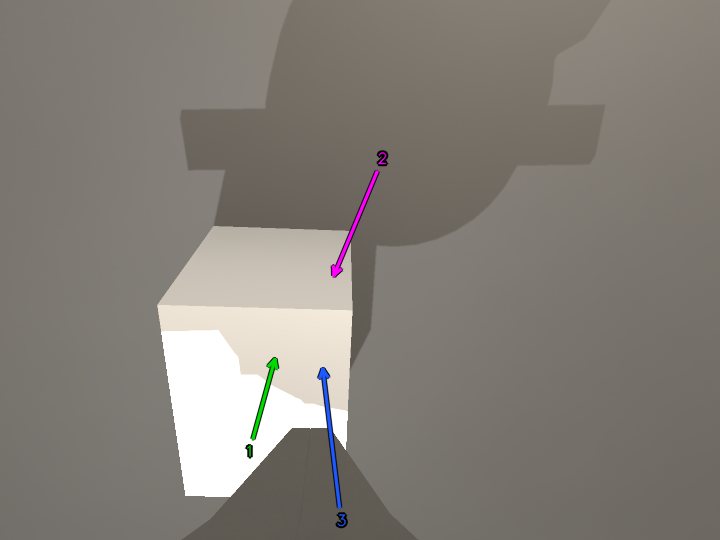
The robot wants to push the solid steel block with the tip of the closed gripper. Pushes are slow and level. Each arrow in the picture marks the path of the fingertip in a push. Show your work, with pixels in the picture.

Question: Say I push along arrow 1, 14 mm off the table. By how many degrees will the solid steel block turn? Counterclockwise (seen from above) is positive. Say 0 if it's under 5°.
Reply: Center of mass: [274, 353]
Path: [253, 438] to [274, 359]
Looking along the push, its line passes 1 mm right of the center of mass.
That leaves almost no lever to turn it.
Answer: 0
